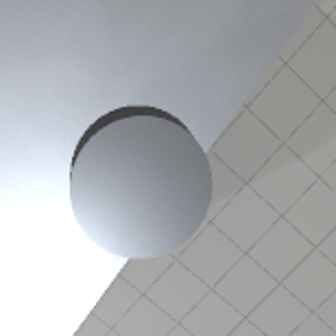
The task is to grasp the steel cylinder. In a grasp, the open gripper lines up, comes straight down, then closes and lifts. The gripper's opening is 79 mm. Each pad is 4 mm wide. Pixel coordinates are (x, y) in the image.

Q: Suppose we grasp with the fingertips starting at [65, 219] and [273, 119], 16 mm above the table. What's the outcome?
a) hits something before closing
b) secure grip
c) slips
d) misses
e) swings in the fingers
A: b
